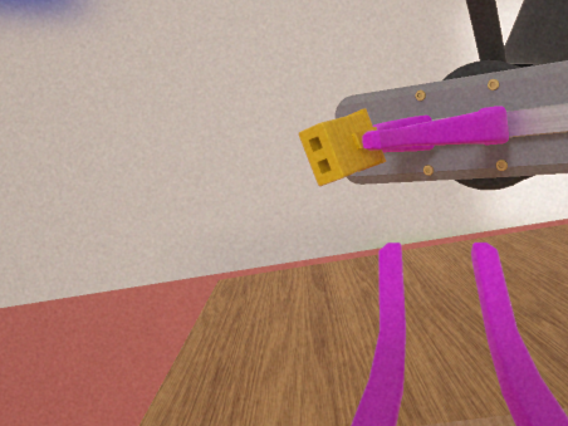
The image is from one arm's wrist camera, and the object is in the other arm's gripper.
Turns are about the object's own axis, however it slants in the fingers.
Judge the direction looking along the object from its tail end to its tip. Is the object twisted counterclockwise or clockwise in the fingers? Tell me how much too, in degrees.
14 deg clockwise

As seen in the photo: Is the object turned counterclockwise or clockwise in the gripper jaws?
Counterclockwise

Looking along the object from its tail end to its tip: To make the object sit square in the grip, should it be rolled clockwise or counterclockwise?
Counterclockwise

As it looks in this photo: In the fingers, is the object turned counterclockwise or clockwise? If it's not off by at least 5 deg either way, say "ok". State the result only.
Counterclockwise
